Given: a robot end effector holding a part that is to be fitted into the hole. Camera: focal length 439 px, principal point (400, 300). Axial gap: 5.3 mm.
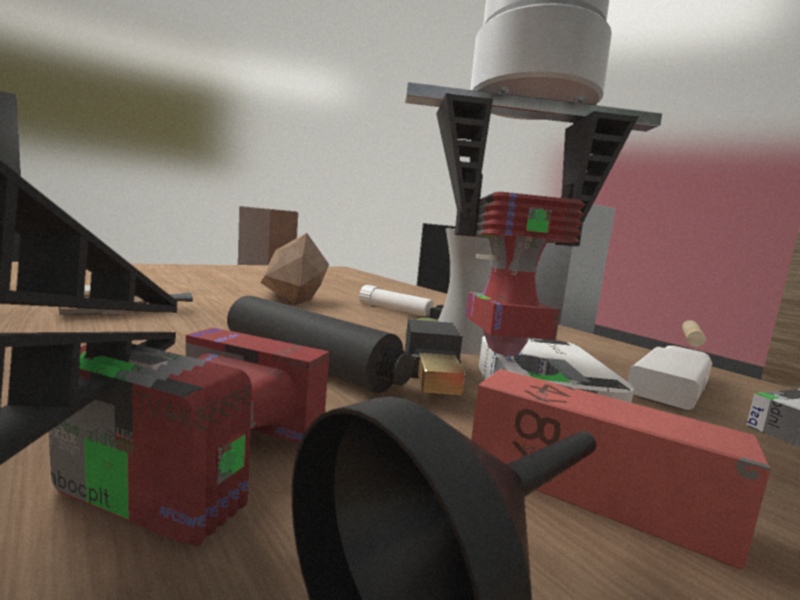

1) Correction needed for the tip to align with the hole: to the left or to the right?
Right
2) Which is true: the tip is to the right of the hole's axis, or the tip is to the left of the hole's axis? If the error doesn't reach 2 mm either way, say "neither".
Left
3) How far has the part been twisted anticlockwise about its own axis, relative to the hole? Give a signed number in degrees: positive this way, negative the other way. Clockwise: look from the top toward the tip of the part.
4
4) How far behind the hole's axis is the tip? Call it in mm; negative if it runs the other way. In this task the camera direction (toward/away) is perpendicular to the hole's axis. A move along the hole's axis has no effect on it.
-5
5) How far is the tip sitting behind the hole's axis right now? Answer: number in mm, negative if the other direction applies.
-5
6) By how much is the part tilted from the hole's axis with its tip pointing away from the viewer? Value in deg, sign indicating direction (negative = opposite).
-4
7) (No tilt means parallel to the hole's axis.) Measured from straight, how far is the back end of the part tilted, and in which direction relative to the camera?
4°, away from the camera
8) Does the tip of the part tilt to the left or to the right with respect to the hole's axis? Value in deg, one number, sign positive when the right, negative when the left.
1
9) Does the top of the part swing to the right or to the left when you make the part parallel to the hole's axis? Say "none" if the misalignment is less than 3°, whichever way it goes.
none
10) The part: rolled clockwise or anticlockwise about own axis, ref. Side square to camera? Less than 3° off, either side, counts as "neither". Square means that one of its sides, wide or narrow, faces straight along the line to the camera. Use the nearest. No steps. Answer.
Anticlockwise
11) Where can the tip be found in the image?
(502, 350)
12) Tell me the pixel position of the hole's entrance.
(534, 363)
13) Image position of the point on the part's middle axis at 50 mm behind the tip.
(515, 247)
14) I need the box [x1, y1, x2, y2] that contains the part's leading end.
[487, 345, 518, 356]
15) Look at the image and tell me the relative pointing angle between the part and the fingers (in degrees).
0°
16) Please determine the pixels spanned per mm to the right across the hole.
2.2
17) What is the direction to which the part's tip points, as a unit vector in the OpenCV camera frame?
[-0.09, 0.99, 0.11]
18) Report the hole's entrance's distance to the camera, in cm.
22.6 cm
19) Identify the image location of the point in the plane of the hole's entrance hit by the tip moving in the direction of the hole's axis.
(501, 361)
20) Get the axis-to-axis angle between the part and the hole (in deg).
4°
